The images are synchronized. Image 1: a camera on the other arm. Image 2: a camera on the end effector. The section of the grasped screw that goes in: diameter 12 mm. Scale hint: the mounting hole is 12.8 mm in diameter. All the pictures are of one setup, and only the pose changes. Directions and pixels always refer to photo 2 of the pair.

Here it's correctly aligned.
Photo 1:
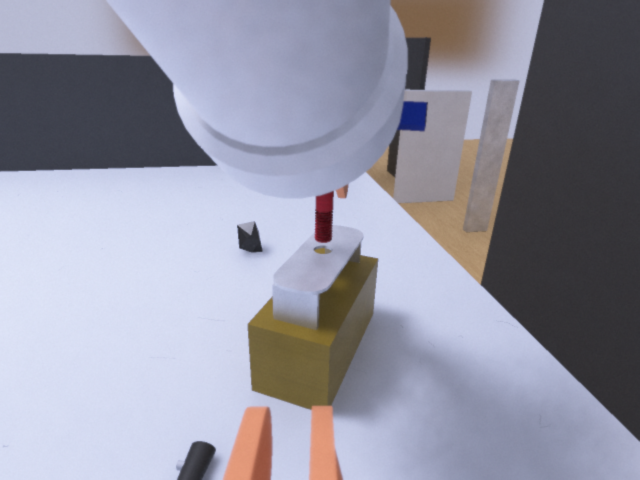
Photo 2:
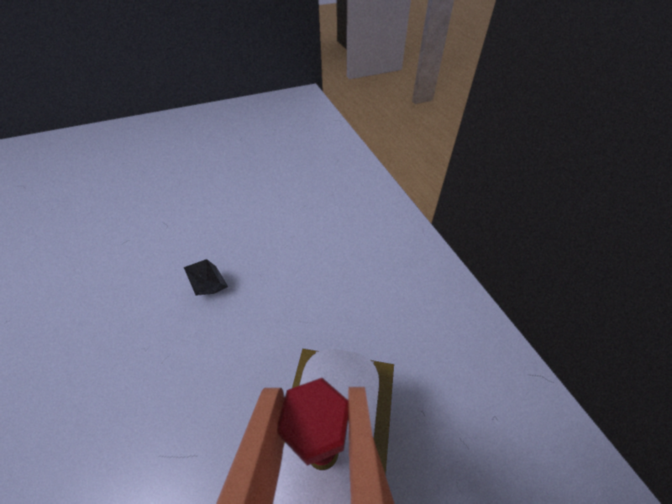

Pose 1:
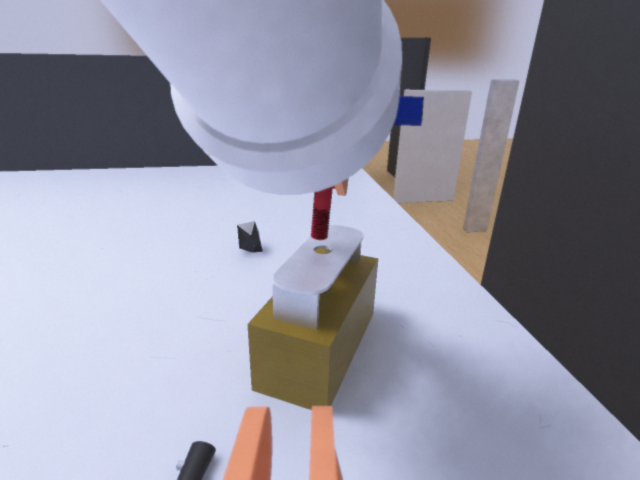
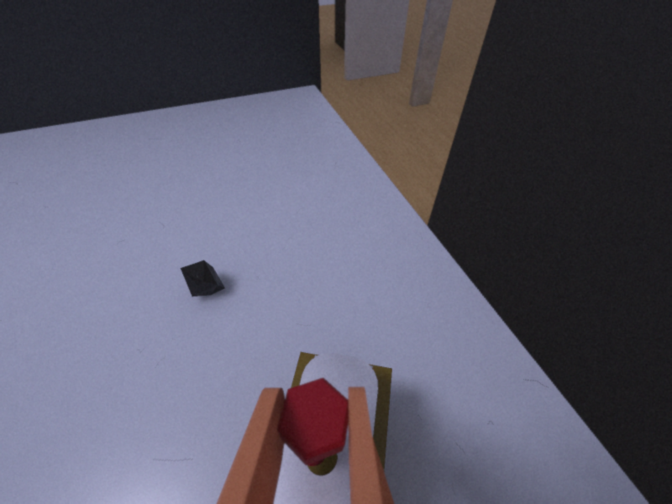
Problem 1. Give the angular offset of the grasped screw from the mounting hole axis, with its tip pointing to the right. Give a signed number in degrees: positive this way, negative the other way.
-3.5
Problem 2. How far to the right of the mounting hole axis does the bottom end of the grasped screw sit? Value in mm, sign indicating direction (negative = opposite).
-3
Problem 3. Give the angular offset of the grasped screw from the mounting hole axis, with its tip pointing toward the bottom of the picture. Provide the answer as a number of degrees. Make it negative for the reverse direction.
+0.4

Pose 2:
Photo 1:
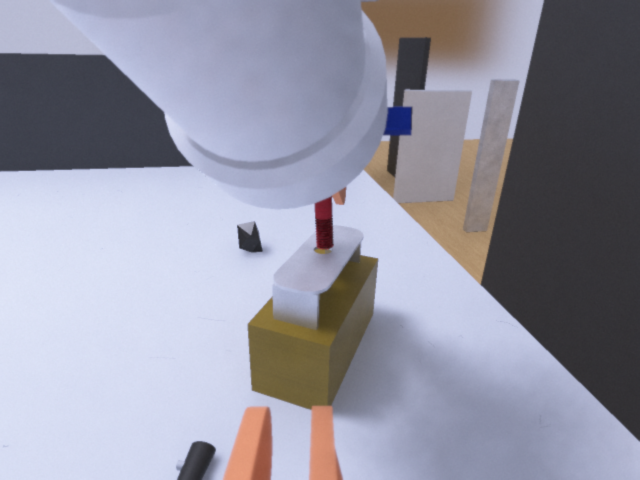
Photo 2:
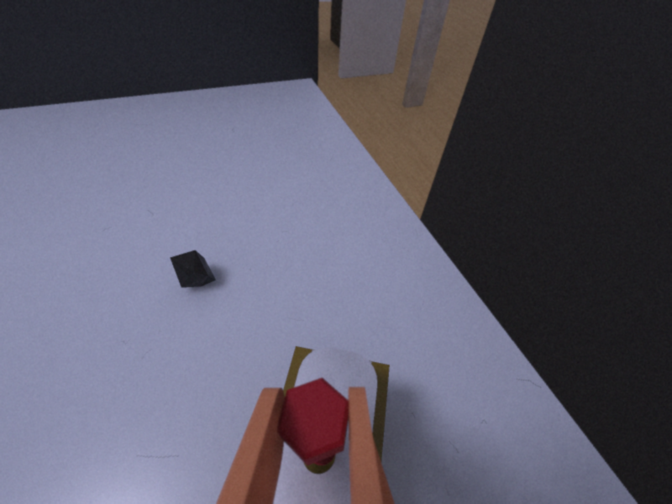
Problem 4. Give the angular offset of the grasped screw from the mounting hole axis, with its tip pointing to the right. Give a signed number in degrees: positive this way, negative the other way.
+4.0
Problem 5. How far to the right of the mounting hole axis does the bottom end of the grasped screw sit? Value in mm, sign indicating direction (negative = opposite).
+1
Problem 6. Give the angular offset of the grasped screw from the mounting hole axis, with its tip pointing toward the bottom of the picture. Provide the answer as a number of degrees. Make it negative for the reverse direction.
+0.1

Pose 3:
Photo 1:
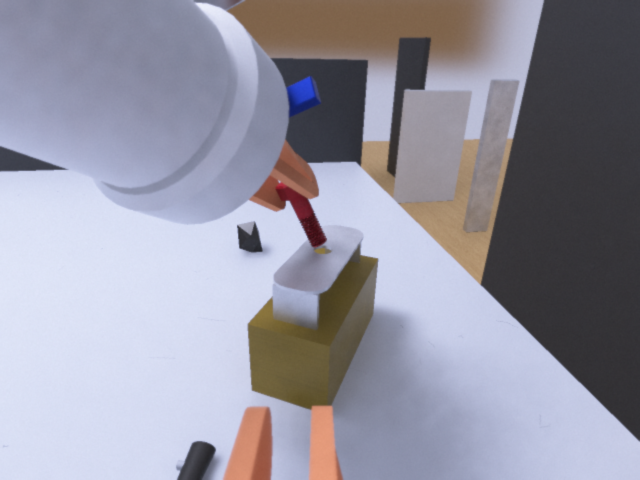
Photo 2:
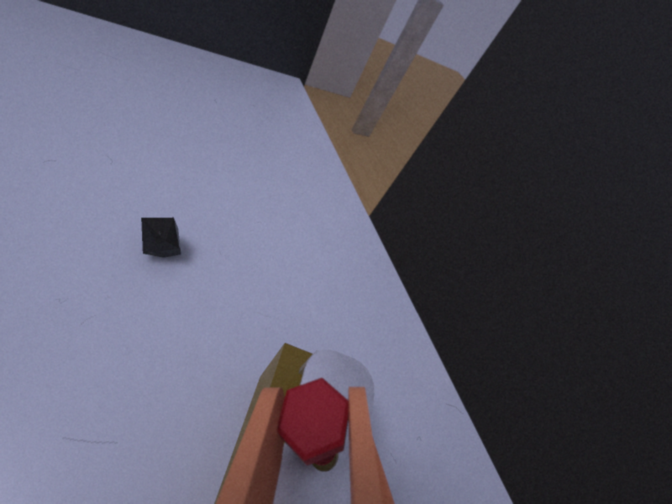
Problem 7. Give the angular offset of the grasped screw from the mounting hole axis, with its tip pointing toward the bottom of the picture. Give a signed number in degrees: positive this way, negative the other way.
+9.6
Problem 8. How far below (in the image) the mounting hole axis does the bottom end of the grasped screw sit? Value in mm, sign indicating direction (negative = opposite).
-2
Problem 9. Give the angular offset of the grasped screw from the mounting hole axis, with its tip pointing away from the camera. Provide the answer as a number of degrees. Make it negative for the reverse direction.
+23.4

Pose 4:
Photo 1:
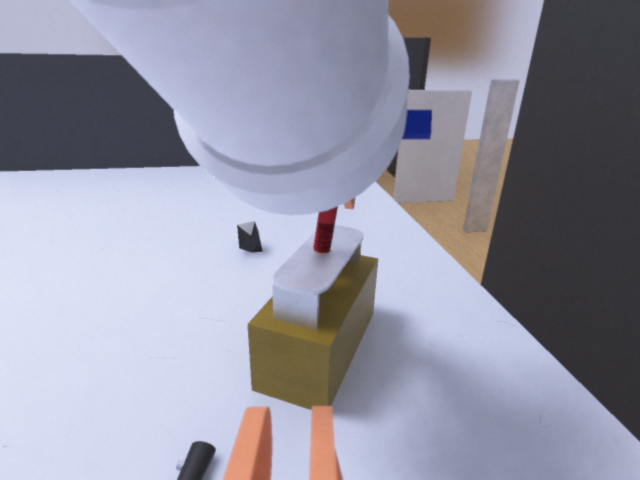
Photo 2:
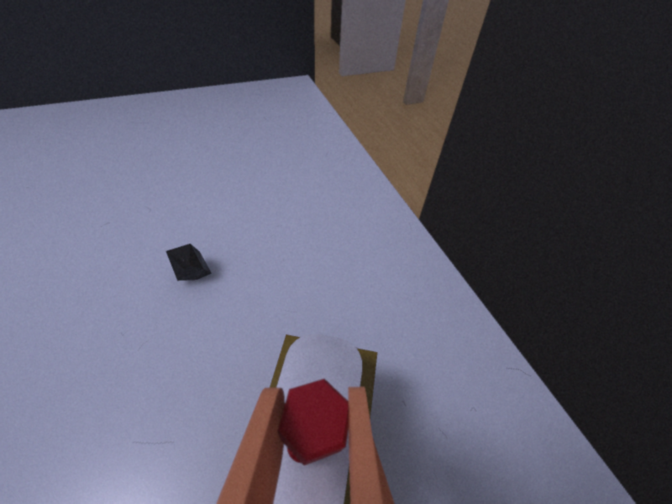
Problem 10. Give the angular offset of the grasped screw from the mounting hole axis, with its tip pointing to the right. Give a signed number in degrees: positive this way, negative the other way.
-7.1
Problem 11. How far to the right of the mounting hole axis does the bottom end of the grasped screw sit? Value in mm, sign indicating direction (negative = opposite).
0
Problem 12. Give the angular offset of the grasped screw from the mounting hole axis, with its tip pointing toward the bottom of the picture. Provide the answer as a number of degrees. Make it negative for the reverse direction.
-0.7

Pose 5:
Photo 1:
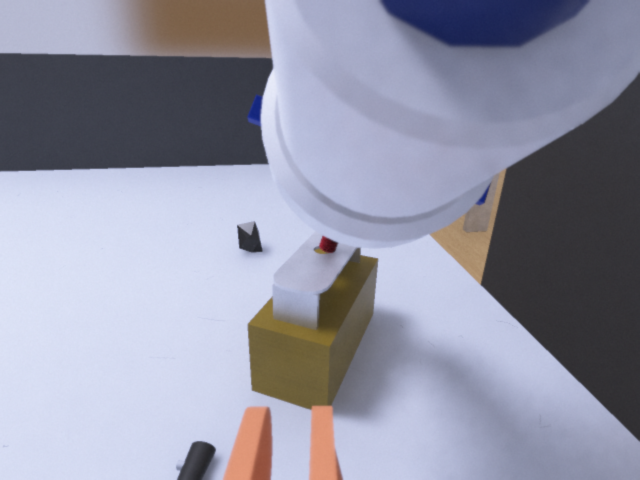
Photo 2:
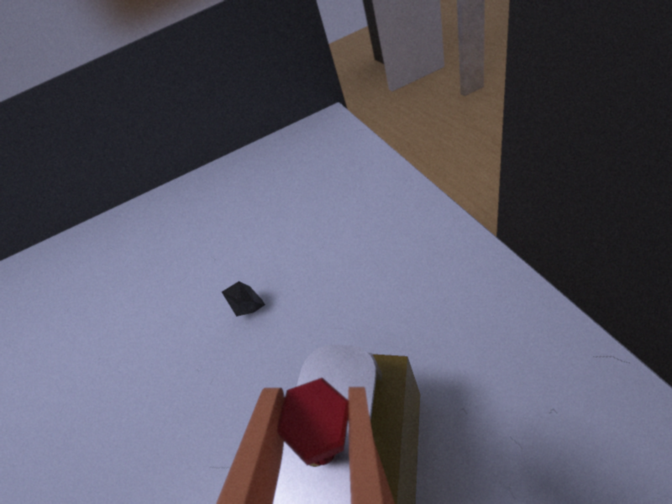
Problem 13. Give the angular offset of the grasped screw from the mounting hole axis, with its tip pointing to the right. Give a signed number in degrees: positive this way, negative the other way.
-16.6
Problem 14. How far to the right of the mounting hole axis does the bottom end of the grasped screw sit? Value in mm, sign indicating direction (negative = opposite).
+3
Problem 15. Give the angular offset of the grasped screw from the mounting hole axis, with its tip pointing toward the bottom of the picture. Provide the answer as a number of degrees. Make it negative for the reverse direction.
-3.5
